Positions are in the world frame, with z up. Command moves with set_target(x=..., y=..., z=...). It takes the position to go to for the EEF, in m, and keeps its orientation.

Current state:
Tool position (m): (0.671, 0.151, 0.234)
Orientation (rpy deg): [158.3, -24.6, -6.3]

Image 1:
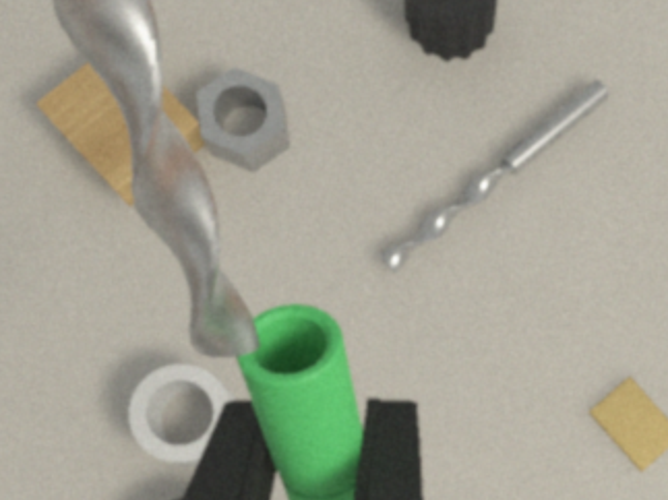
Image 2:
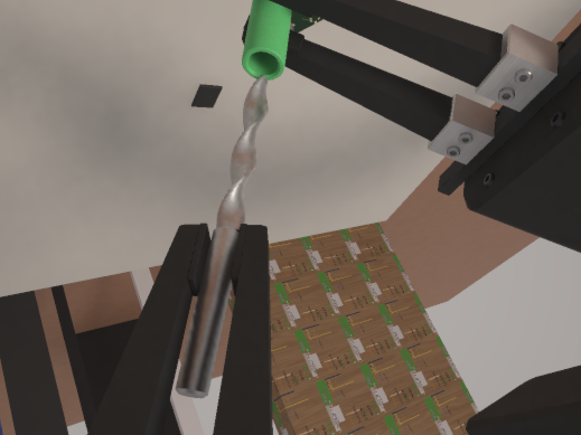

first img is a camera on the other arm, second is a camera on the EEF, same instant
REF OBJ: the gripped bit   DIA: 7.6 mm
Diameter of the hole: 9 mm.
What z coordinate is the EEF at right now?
0.234 m
